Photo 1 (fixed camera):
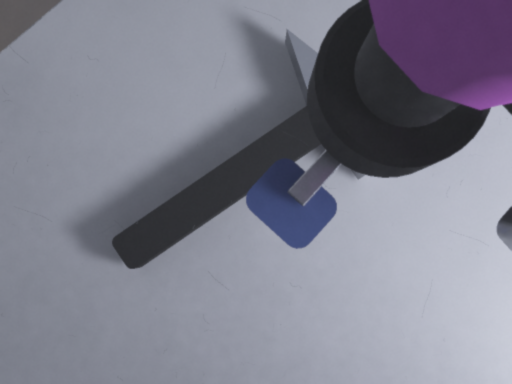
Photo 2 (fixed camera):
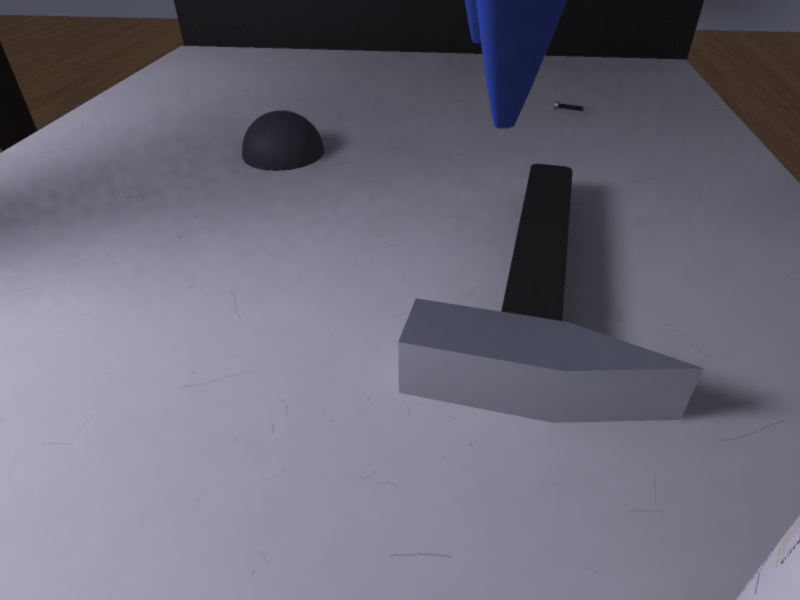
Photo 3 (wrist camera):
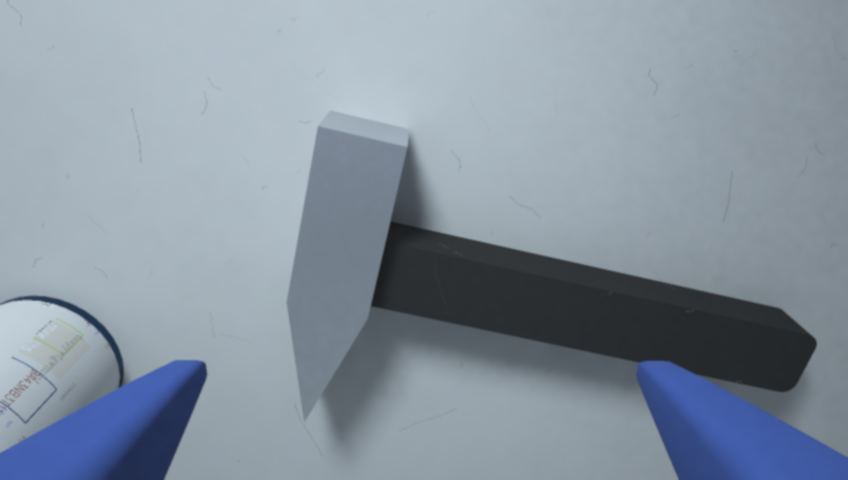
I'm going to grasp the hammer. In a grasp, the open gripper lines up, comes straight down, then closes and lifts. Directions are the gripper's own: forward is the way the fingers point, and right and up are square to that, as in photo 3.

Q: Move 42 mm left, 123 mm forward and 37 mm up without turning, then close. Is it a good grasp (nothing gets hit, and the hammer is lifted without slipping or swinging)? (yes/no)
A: no

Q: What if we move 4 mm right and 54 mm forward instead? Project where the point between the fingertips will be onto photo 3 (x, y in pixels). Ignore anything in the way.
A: (437, 267)

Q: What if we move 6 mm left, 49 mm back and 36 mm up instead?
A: (369, 342)
